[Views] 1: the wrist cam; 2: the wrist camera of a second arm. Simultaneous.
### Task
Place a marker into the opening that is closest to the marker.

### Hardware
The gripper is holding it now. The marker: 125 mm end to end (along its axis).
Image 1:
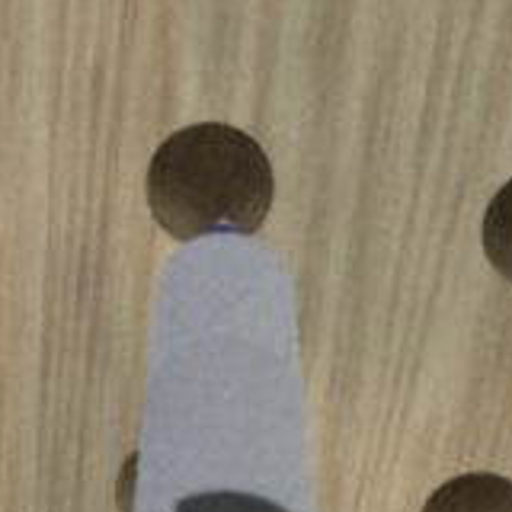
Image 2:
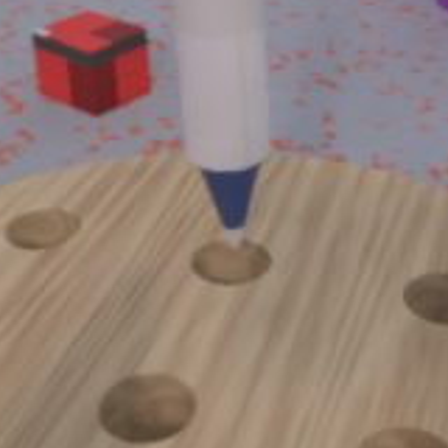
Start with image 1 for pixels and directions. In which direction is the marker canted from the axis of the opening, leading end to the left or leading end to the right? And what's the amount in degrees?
right, 1°
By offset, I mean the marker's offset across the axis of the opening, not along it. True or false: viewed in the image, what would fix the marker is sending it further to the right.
False
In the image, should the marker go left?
Yes
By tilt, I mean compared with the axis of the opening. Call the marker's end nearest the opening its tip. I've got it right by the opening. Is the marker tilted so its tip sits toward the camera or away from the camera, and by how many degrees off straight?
Tip toward the camera, 3°
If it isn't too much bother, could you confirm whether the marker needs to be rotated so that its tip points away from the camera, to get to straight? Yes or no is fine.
Yes
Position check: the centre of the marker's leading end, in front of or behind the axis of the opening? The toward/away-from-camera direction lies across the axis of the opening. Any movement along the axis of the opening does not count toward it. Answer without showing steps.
behind
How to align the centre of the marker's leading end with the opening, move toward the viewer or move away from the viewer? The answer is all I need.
toward
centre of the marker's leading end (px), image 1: (224, 224)
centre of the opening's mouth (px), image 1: (210, 187)
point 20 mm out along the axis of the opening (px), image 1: (211, 242)
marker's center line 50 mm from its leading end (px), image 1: (224, 433)
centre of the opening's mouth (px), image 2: (231, 260)
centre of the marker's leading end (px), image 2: (235, 245)
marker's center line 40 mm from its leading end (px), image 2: (221, 50)
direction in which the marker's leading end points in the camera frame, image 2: [0.06, 0.88, 0.47]
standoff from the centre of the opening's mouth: 5.4 mm
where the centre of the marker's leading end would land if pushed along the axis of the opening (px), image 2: (236, 270)
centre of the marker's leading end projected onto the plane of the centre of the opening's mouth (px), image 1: (223, 210)
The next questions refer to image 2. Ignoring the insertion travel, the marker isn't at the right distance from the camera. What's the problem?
It's too close to the camera.
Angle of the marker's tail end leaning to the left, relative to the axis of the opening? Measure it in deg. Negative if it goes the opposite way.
1
